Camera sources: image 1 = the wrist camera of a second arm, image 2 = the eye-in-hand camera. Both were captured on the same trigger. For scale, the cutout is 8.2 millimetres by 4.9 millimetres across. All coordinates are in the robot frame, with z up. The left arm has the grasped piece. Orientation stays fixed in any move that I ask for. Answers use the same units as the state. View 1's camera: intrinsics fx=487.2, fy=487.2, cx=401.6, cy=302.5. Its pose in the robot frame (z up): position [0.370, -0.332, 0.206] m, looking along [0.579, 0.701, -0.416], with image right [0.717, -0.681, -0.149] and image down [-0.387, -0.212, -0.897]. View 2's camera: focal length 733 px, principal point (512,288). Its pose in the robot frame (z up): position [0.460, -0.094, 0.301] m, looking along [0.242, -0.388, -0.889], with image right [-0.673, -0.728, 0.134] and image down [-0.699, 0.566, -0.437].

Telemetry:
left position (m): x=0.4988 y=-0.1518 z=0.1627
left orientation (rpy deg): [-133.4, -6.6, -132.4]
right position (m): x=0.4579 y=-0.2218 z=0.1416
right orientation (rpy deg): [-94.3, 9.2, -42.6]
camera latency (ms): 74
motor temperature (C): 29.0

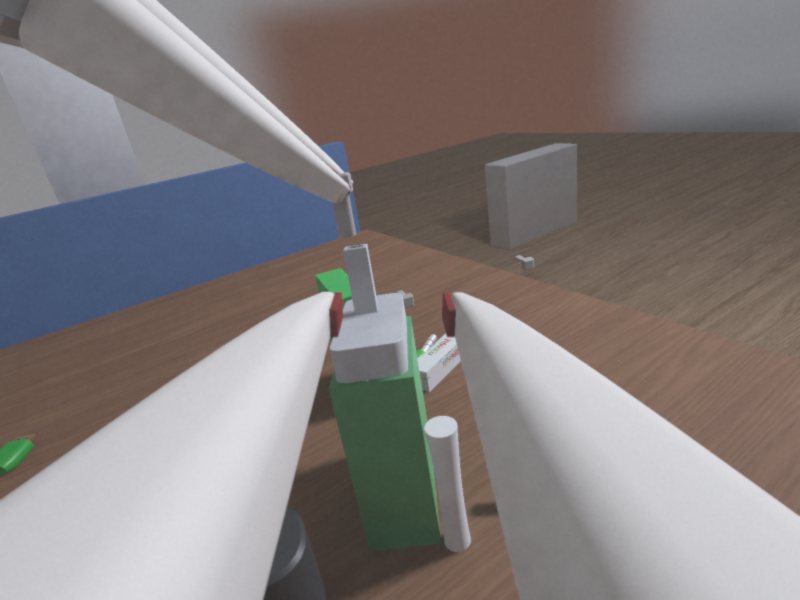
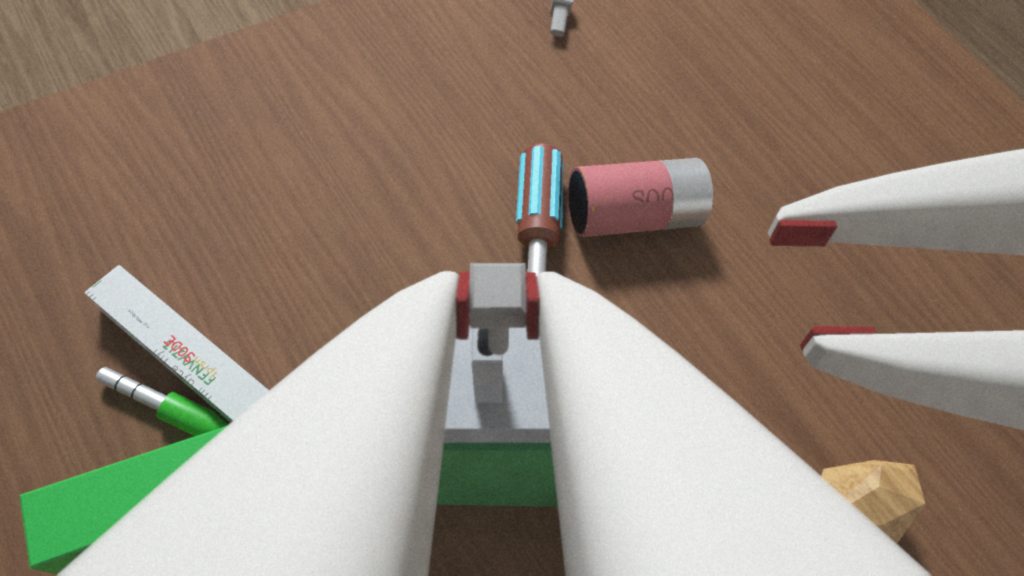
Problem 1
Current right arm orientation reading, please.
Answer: [-94.3, 9.2, -42.6]

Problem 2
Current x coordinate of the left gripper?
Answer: 0.4988
